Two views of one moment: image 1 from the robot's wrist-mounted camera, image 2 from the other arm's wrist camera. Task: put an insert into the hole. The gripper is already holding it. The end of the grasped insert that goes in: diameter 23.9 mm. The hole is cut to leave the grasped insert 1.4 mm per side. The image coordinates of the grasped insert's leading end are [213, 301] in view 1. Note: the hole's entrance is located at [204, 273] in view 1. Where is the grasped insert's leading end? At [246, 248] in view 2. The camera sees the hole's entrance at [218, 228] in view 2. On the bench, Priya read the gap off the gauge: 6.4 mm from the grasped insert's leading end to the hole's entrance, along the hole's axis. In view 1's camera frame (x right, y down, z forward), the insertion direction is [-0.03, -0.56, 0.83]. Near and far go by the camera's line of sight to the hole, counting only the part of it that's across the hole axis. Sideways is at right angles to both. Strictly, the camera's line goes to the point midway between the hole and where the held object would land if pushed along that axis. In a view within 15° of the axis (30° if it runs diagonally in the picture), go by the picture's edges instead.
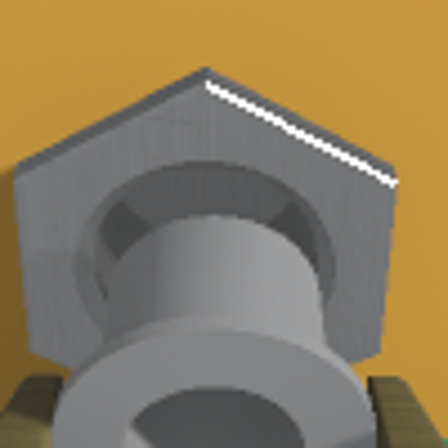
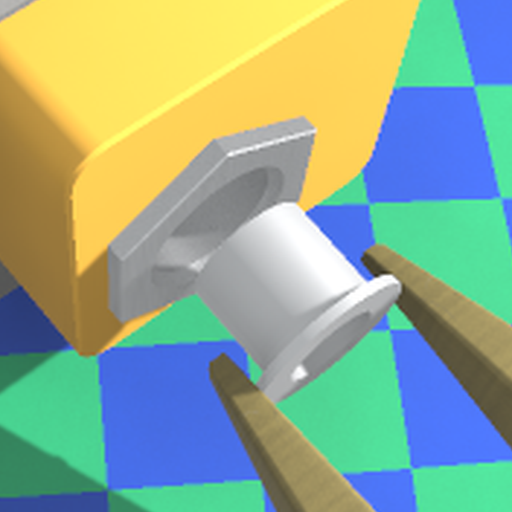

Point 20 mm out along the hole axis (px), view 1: [203, 386]
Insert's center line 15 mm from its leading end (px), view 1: [213, 394]
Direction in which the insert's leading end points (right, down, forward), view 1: [-0.03, -0.59, 0.81]
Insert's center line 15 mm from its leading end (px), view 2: [301, 311]
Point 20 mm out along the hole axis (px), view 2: [291, 308]
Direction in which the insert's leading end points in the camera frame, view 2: [-0.61, -0.76, 0.22]
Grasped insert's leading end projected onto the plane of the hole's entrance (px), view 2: [223, 223]
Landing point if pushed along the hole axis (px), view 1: [213, 268]
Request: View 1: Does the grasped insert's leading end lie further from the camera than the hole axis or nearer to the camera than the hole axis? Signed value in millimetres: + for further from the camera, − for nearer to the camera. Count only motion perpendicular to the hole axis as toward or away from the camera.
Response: -1
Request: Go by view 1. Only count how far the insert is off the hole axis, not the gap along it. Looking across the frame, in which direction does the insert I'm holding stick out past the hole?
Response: To the right.
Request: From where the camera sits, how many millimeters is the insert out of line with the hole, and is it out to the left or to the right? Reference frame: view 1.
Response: 1 mm, to the right
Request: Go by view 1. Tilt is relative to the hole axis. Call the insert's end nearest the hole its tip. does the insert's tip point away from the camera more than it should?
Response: no
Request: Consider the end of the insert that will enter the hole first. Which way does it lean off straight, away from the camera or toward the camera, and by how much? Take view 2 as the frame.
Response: Toward the camera, 2°
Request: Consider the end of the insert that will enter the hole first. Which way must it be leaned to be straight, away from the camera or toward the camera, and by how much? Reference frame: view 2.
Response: Away from the camera, 2°
